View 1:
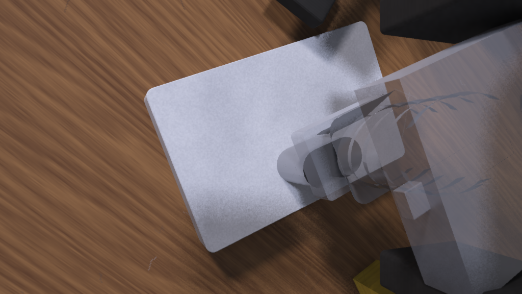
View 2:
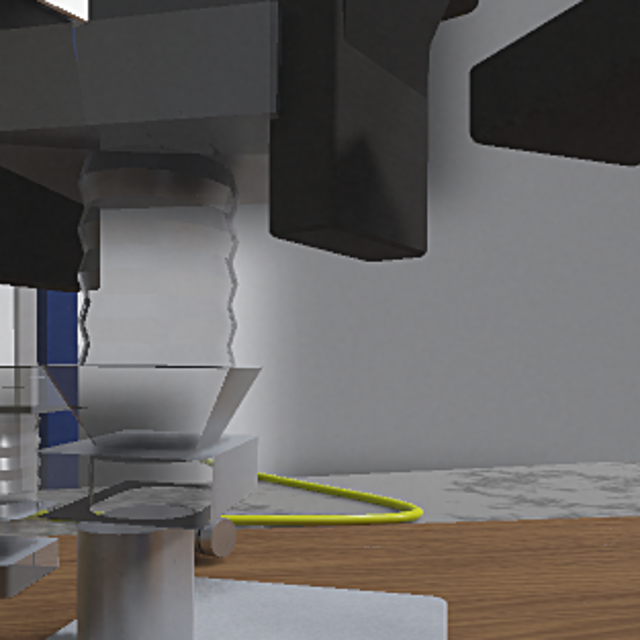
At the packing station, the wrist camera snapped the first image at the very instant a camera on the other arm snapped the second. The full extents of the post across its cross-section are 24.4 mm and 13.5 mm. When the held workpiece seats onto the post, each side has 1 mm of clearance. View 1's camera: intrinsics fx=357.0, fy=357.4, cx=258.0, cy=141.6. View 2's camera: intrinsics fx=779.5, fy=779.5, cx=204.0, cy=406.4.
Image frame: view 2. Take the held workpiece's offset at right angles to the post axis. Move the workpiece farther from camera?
Yes
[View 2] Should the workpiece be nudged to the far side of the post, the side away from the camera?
Yes
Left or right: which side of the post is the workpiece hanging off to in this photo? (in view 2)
right
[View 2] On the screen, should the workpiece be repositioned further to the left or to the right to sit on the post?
It should be repositioned further to the left.
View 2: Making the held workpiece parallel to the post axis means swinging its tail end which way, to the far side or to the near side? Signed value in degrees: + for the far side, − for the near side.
1.2
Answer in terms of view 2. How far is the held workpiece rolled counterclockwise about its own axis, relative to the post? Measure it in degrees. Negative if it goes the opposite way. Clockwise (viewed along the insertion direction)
2.0
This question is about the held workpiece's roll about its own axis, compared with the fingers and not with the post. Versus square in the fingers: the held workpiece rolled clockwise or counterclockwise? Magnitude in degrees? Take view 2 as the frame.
counterclockwise, 23.2°
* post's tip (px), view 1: (333,162)
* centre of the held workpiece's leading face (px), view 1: (342,146)
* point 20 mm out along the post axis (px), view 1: (371,165)
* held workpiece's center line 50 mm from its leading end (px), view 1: (484,141)
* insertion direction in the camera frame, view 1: [-0.36, 0.00, 0.93]
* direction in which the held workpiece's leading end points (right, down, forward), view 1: [-0.37, 0.03, 0.93]
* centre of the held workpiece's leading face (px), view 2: (158,501)
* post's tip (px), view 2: (137,518)
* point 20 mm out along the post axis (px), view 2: (137,385)
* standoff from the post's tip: 3 mm
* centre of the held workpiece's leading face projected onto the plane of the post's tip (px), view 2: (158,523)
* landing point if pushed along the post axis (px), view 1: (337,146)
